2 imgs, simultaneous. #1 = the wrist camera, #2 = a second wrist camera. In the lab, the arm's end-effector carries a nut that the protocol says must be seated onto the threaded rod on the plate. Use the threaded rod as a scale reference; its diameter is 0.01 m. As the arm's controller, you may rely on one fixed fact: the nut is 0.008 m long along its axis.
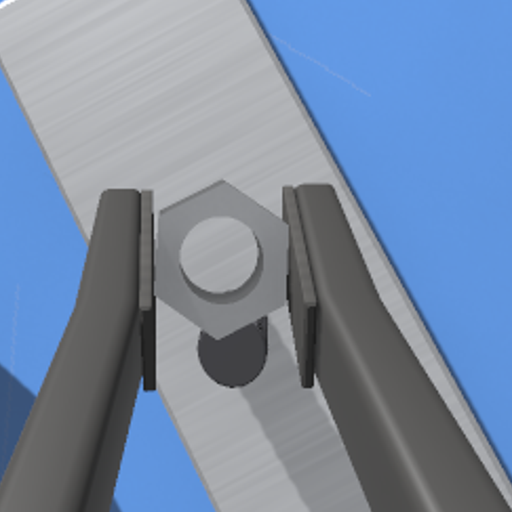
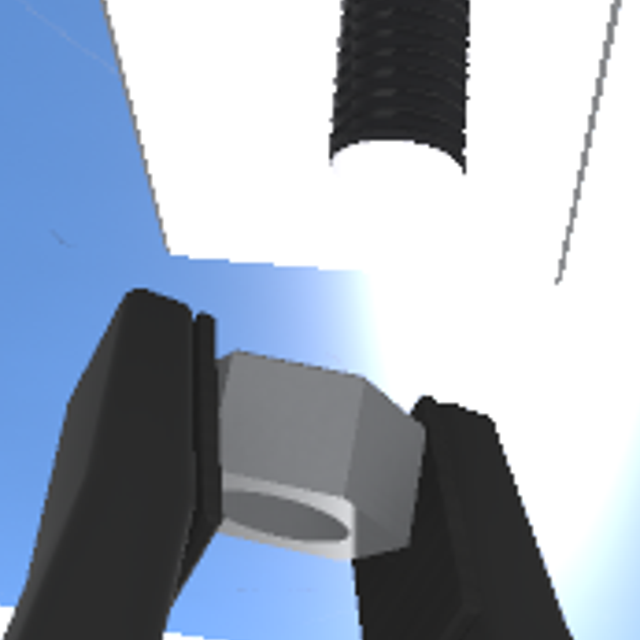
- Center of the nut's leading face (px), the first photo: (218, 251)
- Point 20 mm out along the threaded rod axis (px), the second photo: (377, 458)
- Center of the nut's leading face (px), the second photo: (301, 400)
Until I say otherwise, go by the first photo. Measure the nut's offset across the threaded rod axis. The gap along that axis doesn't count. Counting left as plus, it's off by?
1.1 mm
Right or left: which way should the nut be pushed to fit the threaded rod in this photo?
It should be pushed to the right.
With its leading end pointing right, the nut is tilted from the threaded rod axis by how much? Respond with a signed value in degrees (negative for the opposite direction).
-5.5
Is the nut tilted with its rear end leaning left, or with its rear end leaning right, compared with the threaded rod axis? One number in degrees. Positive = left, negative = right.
-5.5
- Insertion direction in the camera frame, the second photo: [0.13, -0.82, 0.56]
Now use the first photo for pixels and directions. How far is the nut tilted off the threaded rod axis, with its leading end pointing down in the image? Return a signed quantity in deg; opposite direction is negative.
2.1
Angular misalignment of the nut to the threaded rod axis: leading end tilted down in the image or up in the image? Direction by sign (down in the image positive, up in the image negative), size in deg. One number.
2.1
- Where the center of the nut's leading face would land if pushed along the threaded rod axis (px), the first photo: (222, 238)
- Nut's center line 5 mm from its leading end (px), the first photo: (220, 256)
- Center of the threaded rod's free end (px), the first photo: (232, 351)
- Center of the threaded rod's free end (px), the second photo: (396, 170)
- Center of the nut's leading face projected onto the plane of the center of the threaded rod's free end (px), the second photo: (315, 244)
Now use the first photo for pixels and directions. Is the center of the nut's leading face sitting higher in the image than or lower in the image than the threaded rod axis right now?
Higher
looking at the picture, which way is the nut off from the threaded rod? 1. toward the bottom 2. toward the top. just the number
2
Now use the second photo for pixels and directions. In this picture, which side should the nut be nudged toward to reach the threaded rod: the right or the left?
It should be nudged toward the right.
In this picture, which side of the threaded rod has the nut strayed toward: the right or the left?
It has strayed toward the left.
